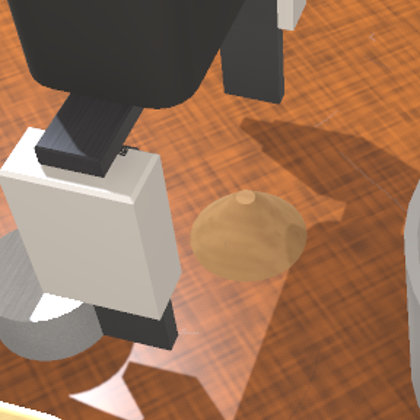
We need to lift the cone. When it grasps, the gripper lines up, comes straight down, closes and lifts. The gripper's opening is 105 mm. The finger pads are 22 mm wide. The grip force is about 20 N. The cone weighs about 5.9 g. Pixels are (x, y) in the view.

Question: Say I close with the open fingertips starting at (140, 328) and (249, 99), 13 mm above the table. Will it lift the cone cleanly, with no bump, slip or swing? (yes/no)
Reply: no
